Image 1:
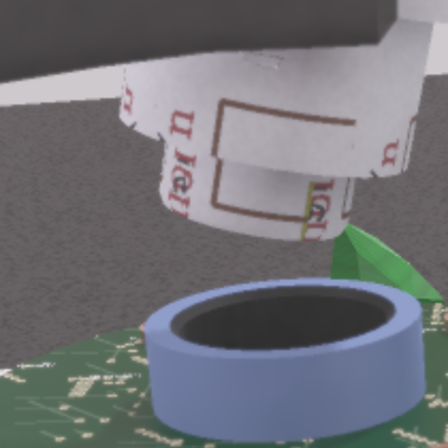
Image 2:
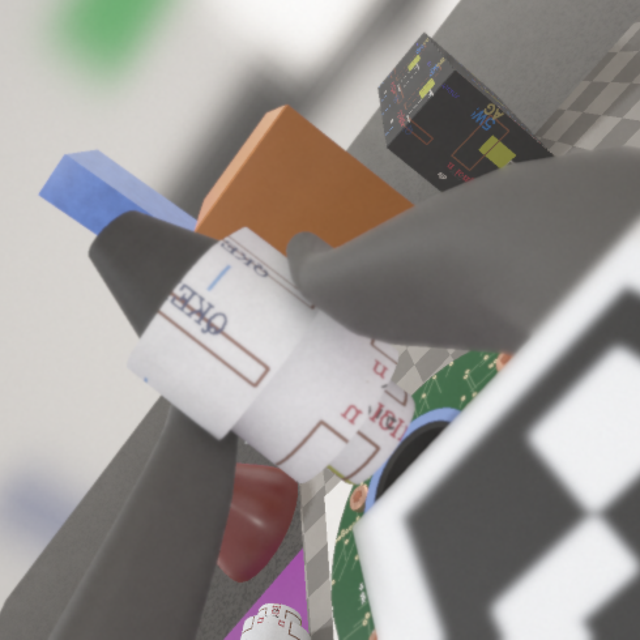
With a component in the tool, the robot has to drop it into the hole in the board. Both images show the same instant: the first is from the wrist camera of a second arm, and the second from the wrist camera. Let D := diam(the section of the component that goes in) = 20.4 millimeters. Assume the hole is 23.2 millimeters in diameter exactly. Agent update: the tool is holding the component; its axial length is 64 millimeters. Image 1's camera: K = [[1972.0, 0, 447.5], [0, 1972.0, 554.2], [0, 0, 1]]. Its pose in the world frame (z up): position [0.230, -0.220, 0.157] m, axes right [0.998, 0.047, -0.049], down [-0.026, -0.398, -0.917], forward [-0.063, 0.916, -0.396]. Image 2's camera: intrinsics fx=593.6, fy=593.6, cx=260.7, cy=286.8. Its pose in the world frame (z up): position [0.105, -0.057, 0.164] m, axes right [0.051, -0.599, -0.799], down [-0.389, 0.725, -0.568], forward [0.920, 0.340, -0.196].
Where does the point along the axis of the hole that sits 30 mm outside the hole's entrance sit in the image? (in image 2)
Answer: [296, 395]
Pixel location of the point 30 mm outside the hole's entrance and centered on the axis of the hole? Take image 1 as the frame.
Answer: [259, 40]
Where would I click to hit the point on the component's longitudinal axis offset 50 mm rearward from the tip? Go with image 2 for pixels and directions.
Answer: [171, 279]
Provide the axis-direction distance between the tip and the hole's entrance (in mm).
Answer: 12 mm
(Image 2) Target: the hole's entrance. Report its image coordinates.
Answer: [417, 476]
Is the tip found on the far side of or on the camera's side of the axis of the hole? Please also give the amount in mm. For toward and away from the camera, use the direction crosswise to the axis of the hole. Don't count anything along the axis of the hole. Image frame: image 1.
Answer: camera's side, 3 mm
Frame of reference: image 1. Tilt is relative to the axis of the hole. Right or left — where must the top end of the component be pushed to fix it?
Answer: It must be pushed to the left.
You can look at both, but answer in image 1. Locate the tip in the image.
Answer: [252, 214]
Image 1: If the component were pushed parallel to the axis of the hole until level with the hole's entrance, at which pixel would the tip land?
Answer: [262, 324]
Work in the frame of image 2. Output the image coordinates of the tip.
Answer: [381, 441]
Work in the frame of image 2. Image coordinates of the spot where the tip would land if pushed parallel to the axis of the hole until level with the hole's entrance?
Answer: [429, 474]
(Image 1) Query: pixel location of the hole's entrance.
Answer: [283, 316]
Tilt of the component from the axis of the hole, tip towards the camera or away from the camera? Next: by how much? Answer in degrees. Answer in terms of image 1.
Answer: towards, 1°
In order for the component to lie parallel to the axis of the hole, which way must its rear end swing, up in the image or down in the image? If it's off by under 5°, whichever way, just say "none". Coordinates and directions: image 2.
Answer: none
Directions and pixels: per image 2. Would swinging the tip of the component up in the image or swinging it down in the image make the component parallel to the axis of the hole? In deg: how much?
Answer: up, 4°
